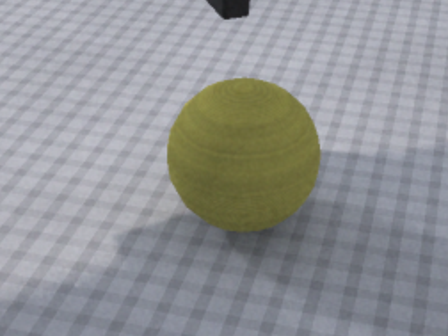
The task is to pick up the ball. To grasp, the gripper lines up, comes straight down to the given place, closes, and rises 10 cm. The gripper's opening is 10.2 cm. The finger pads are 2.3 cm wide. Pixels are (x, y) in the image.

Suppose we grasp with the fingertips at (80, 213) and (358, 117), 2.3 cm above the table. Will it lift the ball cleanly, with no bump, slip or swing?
Yes.
